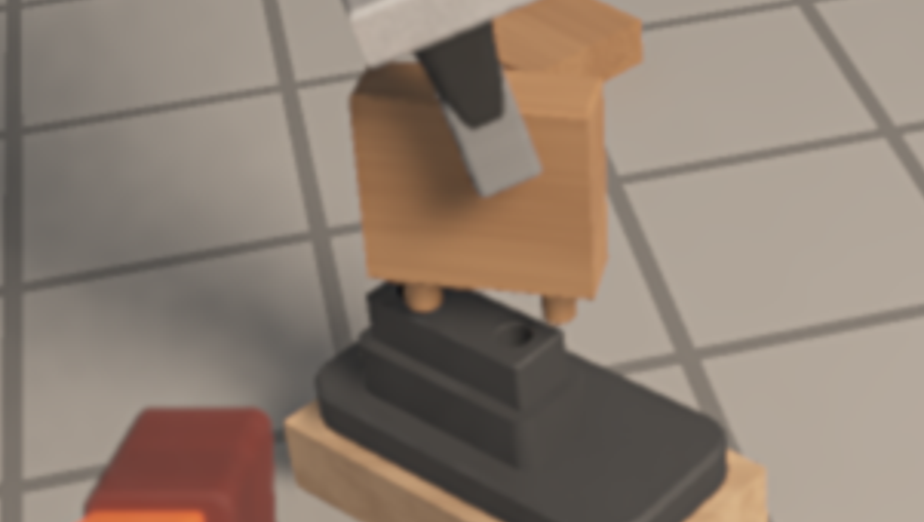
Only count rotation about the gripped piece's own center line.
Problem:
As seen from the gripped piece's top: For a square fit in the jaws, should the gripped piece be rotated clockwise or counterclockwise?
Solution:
Counterclockwise
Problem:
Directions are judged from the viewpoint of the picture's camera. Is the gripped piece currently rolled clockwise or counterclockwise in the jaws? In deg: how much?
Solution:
Clockwise, 26°
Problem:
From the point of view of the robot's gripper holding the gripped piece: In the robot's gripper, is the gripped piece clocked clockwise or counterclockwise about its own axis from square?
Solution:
Clockwise
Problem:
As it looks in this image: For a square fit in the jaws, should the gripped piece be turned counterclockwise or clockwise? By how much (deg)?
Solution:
Counterclockwise, 26°
